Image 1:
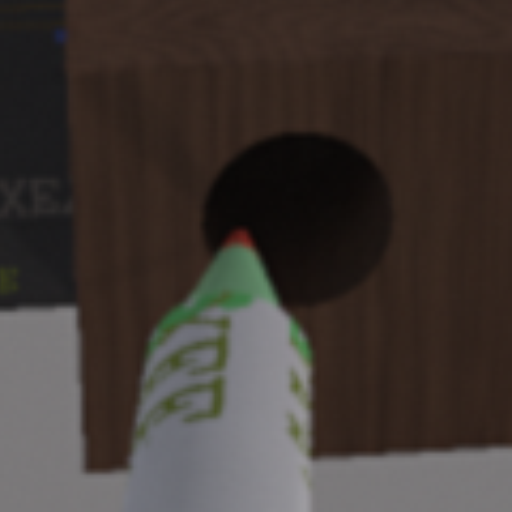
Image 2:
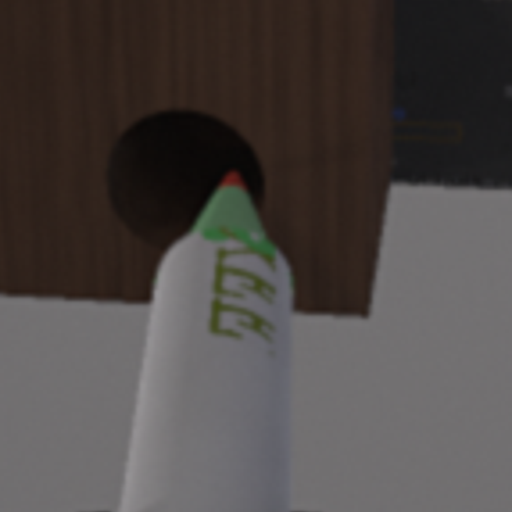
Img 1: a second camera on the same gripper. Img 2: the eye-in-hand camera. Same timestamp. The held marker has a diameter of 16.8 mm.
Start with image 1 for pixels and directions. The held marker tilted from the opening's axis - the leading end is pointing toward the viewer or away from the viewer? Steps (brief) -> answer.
If it were straight, the held marker would be seen about 26° from end-on
It's seen about 25° from end-on
Its back end leans 26 - 25 = 1° toward the viewer, so its leading end points away from the viewer
=> away

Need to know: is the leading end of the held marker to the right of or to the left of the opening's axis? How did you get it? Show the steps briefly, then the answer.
Leading end at [239, 236], opening at [298, 221]
Gap along the axis ≈ 0.2 mm
Pushed straight in, it lands at [239, 235]
Its miss has a component of 60.5 px to the left
Scale that way ≈ 8.58 px/mm
Offset = 60.5 / 8.58 = 7.1 mm
=> left

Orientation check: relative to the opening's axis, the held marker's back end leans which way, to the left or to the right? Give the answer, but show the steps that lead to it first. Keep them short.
Leading end at [239, 236]
50 mm back along its center line: [220, 463]
If it were straight, that would be at [282, 463]
The difference has a component of 61.0 px to the left
At about 10.66 px/mm, that's 61.0 / 10.66 = 5.7 mm
Its back end leans asin(5.7 / 50) = 7° that way, so its leading end points to the right
=> left
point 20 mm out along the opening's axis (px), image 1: [318, 299]
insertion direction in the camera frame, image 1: [-0.12, -0.32, 0.94]
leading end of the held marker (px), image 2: [233, 177]
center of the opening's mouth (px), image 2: [185, 183]
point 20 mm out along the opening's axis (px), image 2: [157, 250]
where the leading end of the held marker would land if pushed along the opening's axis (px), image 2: [233, 176]
